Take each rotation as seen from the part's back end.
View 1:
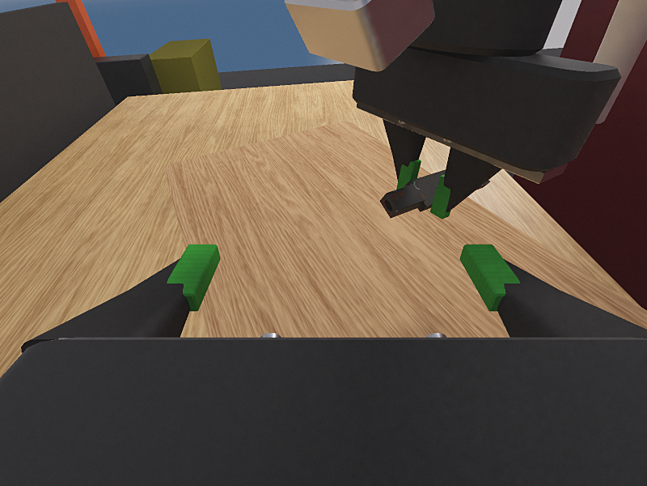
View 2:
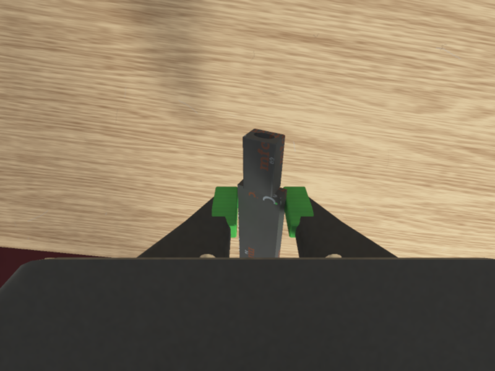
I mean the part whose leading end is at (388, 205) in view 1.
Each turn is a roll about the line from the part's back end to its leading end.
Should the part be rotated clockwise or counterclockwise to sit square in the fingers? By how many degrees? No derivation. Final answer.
clockwise, 29 deg
